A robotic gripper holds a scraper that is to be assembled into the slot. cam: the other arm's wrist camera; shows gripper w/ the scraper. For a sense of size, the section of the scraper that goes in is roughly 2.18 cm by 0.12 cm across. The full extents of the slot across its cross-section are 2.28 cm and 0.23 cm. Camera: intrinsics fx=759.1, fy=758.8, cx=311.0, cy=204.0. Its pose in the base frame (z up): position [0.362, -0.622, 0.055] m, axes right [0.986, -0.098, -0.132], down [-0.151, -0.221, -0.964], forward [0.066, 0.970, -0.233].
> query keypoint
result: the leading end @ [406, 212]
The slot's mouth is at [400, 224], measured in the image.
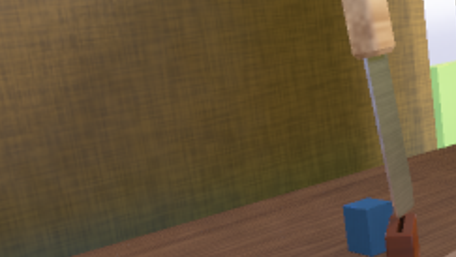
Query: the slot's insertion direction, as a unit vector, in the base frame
[0.00, 0.00, -1.00]
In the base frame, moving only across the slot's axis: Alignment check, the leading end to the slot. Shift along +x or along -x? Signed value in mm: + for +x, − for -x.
-3
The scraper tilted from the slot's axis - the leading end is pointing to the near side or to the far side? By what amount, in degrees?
2 degrees to the near side
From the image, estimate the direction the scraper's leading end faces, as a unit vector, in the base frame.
[0.08, -0.05, -1.00]
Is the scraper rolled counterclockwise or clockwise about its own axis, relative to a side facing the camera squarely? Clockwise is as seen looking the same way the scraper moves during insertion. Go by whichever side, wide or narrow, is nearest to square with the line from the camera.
clockwise
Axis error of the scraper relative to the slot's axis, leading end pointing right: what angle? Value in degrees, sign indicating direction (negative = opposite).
5
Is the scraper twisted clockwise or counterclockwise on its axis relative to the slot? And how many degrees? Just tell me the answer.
15 degrees clockwise
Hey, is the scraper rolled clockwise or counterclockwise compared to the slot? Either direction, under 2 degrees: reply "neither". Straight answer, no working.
clockwise
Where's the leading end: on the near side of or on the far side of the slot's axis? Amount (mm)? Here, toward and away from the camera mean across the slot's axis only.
Can't tell exactly from this view: probably between 1 mm to the near side and 11 mm to the far side. A closer look or another angle would help.
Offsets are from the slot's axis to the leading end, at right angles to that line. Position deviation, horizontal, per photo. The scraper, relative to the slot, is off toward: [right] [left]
Right
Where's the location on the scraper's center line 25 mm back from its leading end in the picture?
[393, 149]
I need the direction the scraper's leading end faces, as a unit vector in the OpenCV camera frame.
[0.21, 0.96, 0.19]
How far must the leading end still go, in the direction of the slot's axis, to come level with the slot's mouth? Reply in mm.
4 mm
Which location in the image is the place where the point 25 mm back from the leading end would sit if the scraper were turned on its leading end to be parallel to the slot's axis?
[399, 149]
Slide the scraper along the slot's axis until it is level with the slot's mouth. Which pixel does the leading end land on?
[407, 222]
